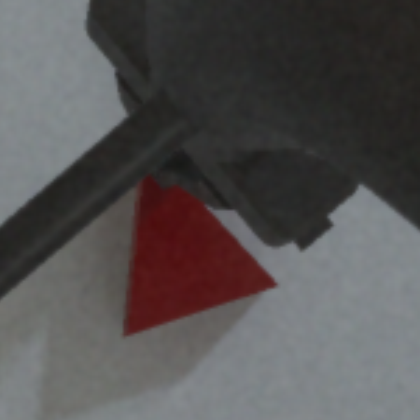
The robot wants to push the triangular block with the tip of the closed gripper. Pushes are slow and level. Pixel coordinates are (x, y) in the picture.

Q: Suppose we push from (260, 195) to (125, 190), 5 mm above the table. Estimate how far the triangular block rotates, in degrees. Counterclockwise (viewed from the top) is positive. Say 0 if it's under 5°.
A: 36

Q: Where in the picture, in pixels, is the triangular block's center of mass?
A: (179, 256)
